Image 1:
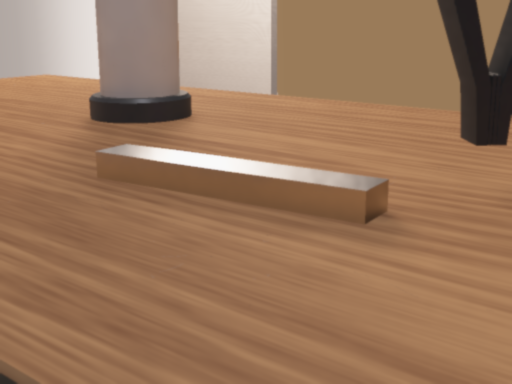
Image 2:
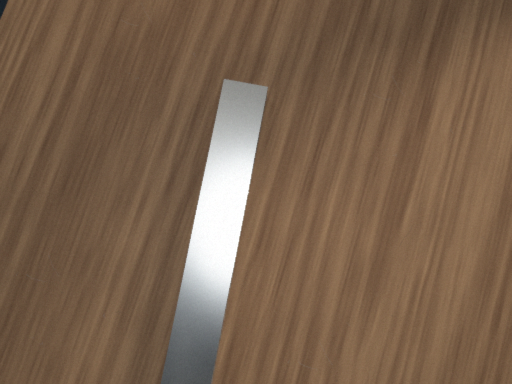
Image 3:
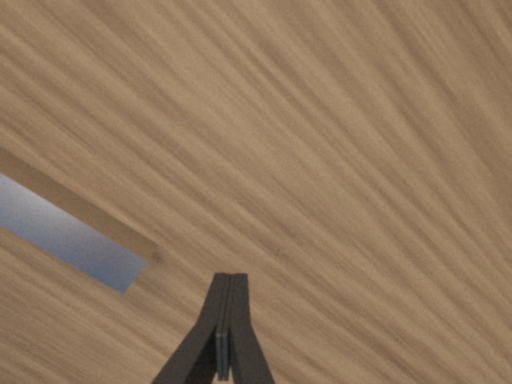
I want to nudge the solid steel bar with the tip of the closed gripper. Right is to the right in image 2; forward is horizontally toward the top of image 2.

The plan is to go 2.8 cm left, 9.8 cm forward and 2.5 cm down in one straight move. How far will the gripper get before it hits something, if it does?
About 7.4 cm
